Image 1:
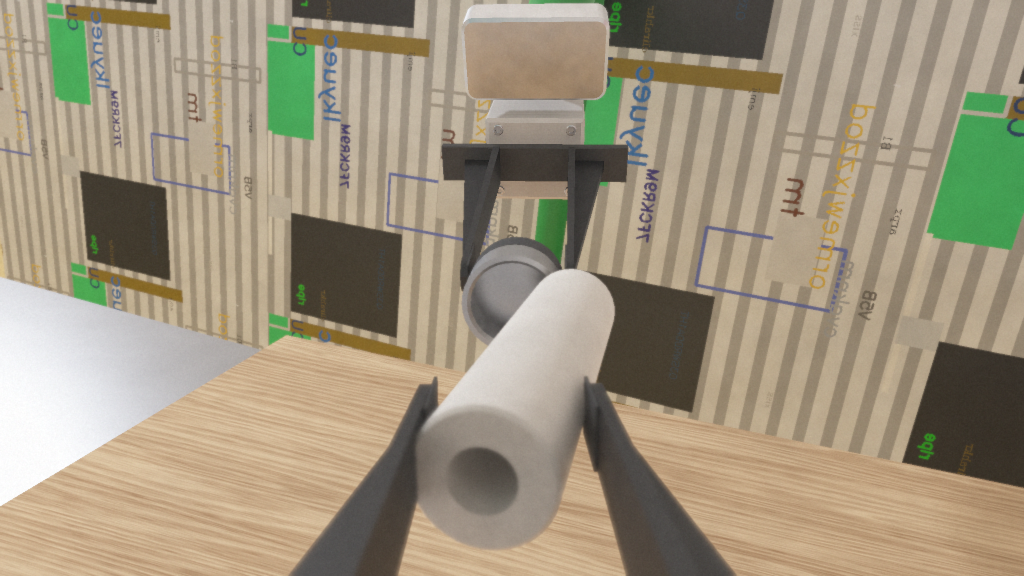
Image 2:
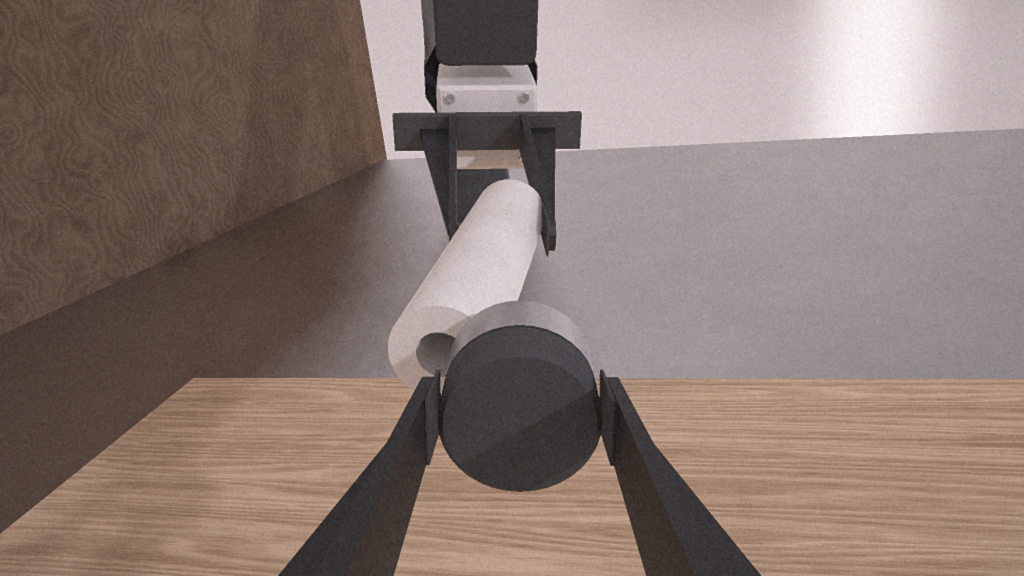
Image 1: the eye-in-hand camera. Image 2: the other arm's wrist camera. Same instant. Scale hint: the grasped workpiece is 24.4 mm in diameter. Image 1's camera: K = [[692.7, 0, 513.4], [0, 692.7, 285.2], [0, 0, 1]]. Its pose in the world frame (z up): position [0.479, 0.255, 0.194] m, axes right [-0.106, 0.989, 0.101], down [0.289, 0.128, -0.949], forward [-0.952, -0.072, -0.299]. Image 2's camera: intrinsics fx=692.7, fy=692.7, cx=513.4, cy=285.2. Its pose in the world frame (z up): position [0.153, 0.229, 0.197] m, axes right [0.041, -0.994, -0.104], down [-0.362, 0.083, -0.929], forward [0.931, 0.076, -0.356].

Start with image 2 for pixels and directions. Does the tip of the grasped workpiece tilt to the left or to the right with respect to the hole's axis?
Left
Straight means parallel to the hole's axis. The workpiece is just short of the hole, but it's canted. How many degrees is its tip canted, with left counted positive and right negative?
+8°
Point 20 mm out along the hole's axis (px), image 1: (506, 329)
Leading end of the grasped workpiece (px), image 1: (571, 310)
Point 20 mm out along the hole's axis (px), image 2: (520, 328)
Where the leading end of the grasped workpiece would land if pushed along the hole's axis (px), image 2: (438, 364)
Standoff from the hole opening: 4.6 mm
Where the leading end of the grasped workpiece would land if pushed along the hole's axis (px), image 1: (571, 305)
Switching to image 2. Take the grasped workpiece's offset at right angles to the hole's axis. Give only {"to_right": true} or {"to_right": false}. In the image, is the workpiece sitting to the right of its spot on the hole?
{"to_right": false}
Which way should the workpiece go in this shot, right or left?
It should go right.
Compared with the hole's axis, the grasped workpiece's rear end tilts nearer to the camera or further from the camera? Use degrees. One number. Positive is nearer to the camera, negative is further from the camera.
+5
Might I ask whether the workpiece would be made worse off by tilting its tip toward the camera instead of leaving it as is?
No
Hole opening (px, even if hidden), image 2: (519, 366)
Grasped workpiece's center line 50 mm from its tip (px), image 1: (540, 370)
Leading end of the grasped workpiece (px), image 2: (440, 355)
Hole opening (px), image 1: (512, 305)
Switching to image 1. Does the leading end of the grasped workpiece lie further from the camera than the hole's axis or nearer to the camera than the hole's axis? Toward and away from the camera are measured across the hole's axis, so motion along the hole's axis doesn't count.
Nearer
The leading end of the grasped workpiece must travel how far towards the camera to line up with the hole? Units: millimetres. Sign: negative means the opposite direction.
-1.9
